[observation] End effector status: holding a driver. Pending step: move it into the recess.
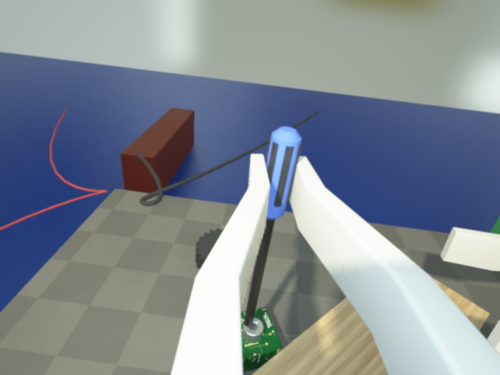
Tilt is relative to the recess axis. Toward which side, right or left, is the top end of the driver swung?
right
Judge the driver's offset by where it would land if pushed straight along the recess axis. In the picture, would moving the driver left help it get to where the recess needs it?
No
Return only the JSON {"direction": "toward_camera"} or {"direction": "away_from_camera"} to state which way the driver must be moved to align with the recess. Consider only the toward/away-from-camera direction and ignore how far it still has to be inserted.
{"direction": "away_from_camera"}
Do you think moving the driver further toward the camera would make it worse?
Yes
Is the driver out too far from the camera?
No
